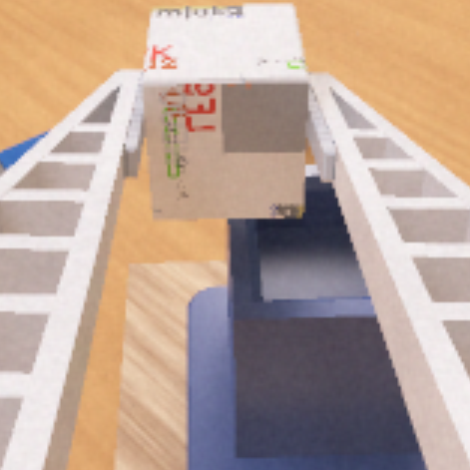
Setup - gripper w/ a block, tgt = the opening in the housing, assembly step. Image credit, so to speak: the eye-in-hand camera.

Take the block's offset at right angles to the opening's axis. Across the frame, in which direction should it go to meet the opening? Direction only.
right

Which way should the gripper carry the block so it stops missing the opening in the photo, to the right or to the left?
It should carry it to the right.

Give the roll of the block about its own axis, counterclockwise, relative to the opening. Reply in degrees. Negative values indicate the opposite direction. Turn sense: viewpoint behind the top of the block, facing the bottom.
-1
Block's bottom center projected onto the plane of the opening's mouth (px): (227, 216)
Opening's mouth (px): (329, 232)
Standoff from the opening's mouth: 11.0 mm
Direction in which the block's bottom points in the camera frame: [0.03, 0.84, 0.54]
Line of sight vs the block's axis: 51°
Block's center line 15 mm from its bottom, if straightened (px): (225, 110)

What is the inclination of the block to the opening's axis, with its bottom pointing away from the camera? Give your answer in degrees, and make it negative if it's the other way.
-5

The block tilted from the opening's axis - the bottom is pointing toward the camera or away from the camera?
Toward

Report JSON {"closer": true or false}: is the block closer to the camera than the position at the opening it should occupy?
{"closer": false}

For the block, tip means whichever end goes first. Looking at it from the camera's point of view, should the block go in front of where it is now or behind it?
front
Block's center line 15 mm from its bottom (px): (225, 106)
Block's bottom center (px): (226, 174)
